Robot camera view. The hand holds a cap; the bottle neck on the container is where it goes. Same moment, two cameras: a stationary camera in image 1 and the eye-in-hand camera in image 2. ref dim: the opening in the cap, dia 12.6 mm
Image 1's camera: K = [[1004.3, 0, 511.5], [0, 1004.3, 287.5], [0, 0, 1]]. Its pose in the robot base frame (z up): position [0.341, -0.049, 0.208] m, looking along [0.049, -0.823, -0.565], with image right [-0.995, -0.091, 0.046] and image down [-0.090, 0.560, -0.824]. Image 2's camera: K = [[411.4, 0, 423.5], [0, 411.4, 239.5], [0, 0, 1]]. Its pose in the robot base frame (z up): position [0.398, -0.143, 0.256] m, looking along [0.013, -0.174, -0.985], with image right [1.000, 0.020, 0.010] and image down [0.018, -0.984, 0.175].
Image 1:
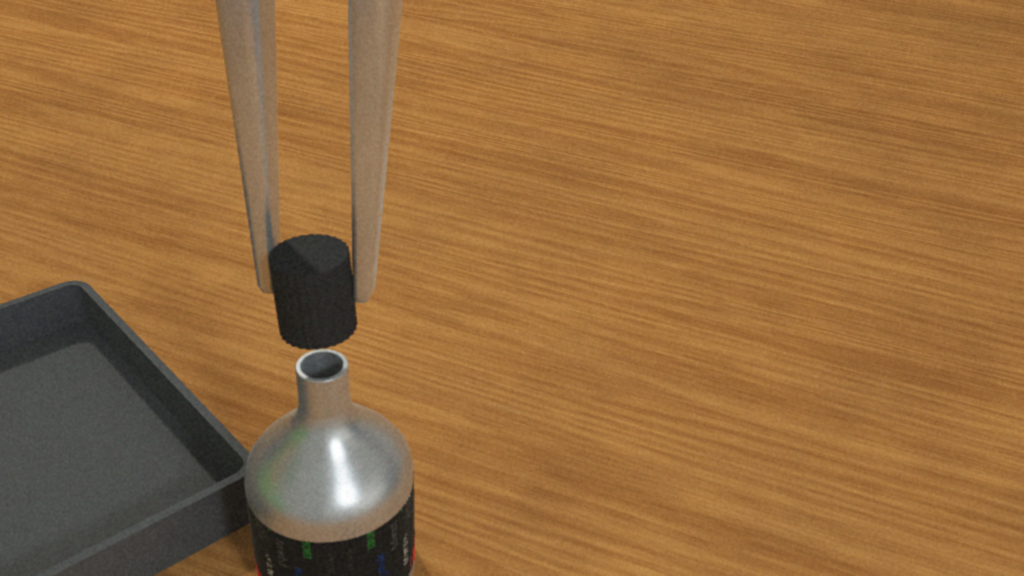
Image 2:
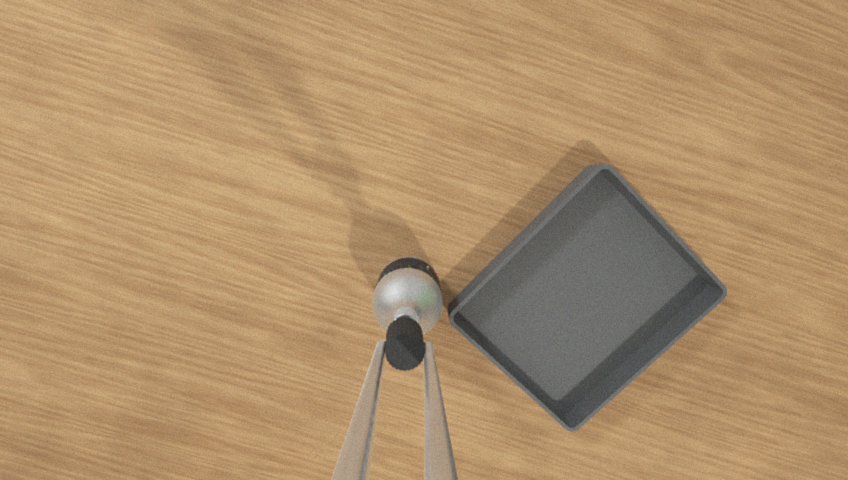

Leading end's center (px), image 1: (318, 327)
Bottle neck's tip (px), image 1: (321, 364)
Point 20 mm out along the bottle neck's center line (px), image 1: (316, 290)
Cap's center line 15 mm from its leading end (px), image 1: (310, 268)
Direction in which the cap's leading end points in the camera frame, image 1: [0.01, 0.84, 0.55]
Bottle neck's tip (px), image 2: (405, 325)
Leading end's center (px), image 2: (404, 334)
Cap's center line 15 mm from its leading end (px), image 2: (405, 348)
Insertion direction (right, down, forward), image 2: [-0.01, -0.17, 0.98]
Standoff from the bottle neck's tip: 10.6 mm
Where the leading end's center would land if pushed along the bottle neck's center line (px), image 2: (405, 325)
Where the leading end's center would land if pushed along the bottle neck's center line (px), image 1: (321, 365)
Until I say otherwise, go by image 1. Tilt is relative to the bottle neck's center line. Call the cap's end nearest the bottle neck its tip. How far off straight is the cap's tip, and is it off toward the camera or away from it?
2°, toward the camera
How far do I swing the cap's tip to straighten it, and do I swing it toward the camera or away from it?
2°, away from the camera
